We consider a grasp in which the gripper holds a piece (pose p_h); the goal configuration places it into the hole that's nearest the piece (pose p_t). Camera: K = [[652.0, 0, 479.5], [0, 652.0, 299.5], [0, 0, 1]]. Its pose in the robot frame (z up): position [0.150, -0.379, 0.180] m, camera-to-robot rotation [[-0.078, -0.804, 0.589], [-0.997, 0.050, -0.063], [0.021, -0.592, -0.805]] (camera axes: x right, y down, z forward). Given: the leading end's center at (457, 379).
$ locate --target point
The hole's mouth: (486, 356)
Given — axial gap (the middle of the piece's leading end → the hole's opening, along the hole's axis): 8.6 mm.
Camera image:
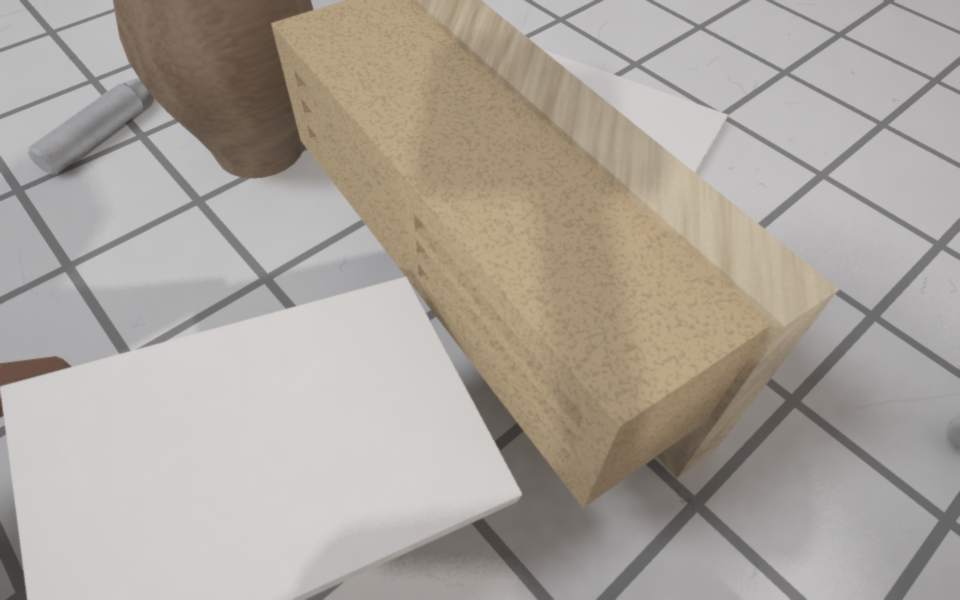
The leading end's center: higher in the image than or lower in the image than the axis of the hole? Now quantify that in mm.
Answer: 1.5 mm lower
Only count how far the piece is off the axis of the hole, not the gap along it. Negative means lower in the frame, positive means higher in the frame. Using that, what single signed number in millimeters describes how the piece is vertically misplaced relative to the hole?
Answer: -1.5 mm
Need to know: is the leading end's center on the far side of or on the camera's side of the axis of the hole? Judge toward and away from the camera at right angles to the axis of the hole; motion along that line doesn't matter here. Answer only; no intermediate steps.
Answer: far side
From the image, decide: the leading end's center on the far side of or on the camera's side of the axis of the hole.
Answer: far side
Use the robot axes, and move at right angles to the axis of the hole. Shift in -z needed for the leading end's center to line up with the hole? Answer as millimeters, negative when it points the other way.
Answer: -2.1
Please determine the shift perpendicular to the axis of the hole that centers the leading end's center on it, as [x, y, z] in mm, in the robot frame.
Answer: [0.6, 0.3, 2.1]
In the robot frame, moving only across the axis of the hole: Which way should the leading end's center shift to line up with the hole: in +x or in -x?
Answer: +x
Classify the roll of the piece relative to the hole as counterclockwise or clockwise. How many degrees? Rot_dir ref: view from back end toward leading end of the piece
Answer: 4° clockwise
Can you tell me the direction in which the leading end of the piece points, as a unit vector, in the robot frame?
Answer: [0.39, -0.91, -0.16]
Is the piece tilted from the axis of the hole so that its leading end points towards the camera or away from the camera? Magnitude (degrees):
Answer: 5° away
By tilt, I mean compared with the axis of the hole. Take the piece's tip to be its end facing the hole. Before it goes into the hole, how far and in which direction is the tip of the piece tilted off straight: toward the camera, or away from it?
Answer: 5° away from the camera
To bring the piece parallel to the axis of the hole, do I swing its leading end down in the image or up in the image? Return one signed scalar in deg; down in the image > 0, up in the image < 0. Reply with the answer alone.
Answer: -10
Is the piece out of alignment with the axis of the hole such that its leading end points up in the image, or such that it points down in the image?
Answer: down
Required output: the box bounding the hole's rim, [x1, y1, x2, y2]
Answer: [417, 263, 570, 465]
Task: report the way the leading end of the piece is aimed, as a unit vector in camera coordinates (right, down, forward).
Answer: [0.87, -0.26, 0.41]
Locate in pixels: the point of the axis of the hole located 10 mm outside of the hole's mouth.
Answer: (451, 376)
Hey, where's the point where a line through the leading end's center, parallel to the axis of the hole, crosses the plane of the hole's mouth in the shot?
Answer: (487, 362)
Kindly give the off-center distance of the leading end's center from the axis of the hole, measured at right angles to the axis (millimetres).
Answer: 2.2
